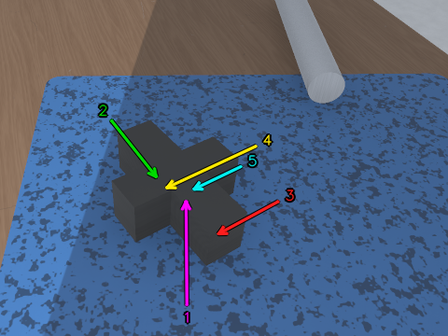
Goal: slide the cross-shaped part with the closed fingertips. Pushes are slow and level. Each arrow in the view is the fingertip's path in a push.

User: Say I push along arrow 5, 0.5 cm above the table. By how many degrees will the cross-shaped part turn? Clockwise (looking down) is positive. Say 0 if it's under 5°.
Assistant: 0
